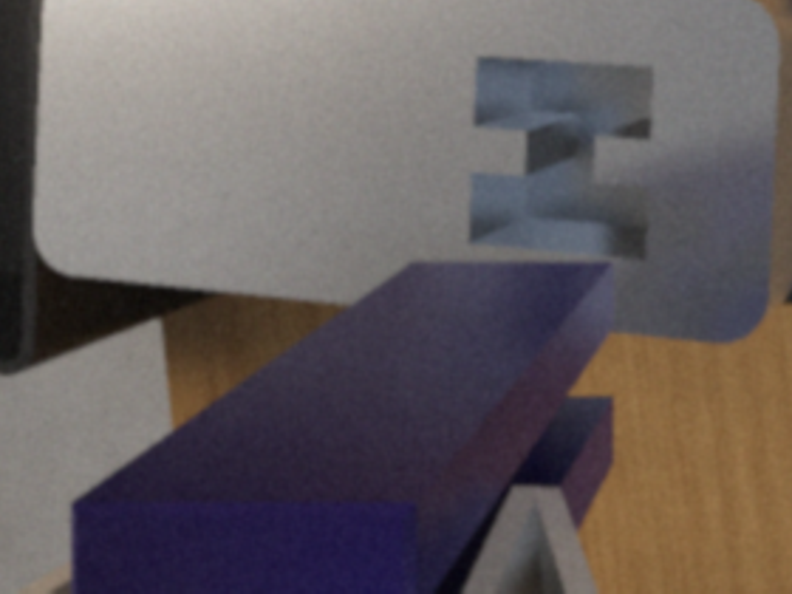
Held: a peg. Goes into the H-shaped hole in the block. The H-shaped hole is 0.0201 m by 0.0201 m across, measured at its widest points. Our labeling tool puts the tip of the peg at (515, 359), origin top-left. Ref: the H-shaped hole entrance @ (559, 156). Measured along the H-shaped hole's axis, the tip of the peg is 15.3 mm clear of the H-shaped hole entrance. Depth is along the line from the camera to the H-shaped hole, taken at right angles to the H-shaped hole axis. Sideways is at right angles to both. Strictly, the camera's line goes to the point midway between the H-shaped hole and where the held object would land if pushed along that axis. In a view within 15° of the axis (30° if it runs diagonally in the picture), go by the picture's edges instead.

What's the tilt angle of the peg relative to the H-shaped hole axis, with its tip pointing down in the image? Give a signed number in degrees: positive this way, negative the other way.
-6
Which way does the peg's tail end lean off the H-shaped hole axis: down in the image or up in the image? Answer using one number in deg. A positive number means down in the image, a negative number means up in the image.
6
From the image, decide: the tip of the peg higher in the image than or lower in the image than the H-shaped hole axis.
Lower
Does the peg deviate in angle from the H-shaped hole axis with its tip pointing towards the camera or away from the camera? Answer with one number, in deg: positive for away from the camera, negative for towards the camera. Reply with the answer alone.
9
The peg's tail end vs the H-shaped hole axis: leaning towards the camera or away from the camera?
Towards
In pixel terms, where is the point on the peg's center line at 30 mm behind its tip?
(386, 509)
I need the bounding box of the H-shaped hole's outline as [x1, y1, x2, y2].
[469, 55, 652, 259]
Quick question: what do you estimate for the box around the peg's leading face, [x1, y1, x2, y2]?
[420, 265, 609, 454]
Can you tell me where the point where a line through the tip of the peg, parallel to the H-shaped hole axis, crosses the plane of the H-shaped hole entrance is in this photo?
(585, 311)
